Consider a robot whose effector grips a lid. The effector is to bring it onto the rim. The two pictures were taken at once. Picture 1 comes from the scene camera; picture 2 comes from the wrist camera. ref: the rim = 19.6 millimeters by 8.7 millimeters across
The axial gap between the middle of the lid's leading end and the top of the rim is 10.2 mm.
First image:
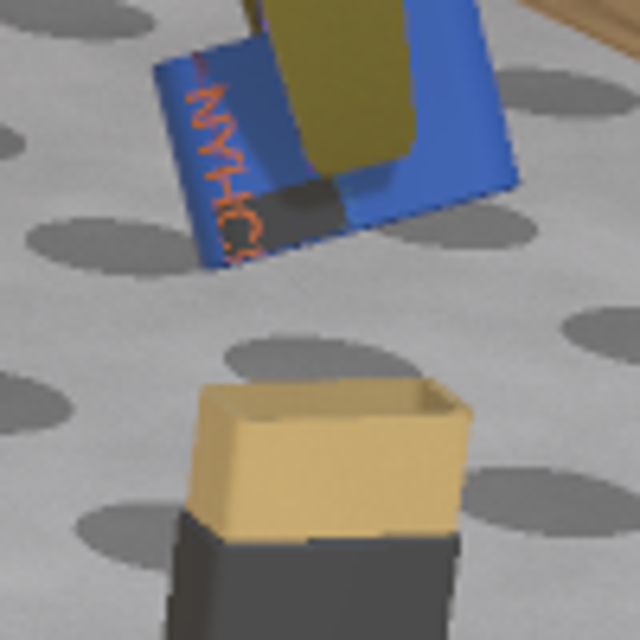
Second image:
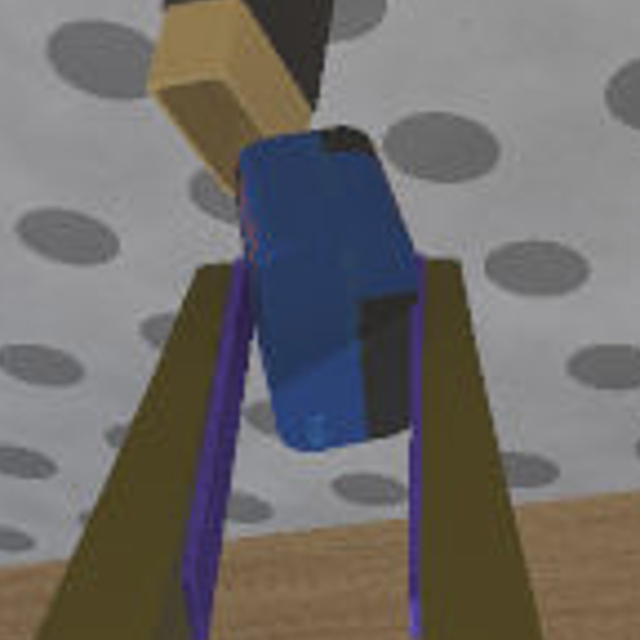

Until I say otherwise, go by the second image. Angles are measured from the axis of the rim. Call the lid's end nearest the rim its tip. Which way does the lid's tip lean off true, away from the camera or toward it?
Away
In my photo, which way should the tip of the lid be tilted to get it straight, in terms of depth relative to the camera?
Toward the camera
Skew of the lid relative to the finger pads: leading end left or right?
left
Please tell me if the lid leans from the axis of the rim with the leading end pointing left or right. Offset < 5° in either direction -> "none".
left
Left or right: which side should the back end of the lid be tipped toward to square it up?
Left
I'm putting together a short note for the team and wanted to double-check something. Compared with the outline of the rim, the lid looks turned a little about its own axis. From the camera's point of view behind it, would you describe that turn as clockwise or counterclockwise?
Clockwise
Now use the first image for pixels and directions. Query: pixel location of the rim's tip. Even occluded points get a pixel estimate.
(337, 398)
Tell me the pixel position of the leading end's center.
(360, 230)
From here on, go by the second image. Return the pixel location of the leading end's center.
(312, 236)
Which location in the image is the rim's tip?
(226, 137)
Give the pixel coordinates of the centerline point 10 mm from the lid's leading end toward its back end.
(331, 301)
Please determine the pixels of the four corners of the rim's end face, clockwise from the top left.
(141, 82), (222, 68), (304, 187), (229, 197)
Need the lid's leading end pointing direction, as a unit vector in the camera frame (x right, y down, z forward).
[-0.23, -0.54, 0.81]
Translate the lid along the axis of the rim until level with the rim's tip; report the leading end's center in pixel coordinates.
(325, 151)
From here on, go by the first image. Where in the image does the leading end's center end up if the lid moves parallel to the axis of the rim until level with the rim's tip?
(343, 358)
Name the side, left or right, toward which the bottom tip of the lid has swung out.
right
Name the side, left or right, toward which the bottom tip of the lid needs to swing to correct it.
left
